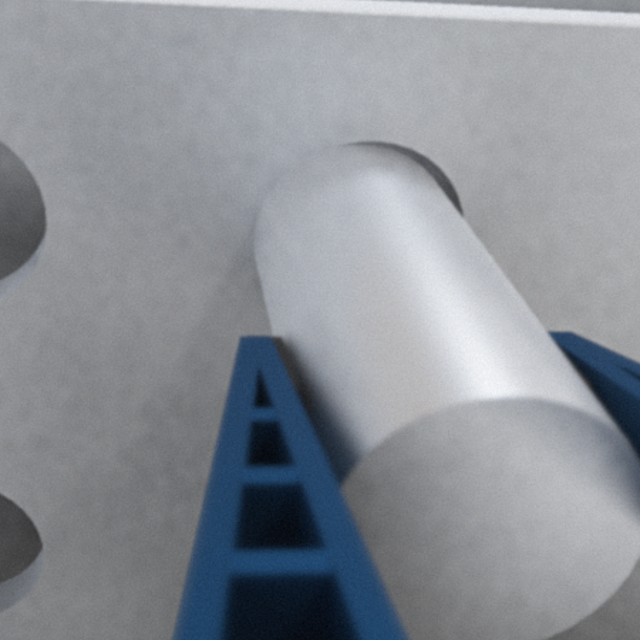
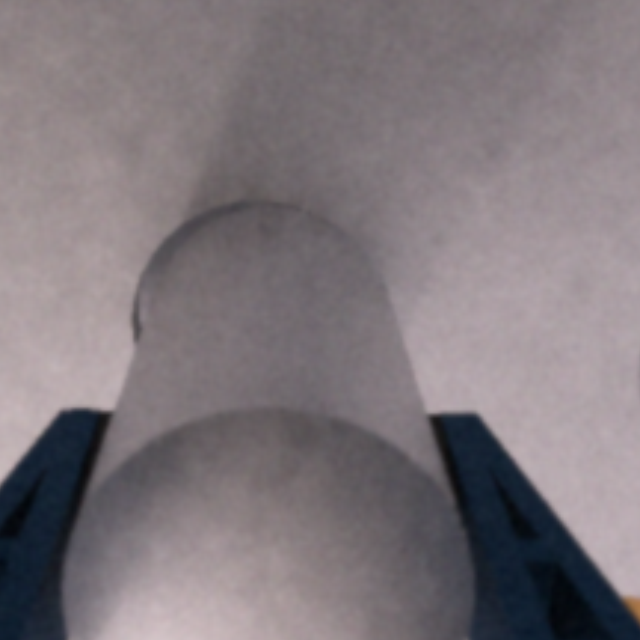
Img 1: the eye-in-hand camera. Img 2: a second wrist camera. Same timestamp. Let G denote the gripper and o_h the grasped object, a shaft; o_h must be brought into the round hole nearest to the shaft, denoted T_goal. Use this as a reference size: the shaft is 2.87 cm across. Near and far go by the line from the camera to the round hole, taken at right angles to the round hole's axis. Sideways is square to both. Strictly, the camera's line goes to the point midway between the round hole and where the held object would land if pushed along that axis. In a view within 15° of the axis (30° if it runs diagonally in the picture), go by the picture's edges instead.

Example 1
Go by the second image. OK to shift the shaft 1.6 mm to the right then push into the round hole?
Not yet. That move goes the wrong way. Move the shaft 1.6 mm to the left. Then push it straight in.
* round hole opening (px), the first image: [362, 238]
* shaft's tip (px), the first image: [351, 238]
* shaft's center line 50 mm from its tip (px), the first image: [436, 424]
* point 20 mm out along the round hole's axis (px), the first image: [391, 298]
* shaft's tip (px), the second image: [272, 328]
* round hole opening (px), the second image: [258, 326]
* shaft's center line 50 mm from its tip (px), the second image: [270, 498]
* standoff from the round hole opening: 0.2 mm
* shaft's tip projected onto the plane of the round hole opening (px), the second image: [272, 327]
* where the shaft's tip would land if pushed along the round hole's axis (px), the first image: [351, 237]
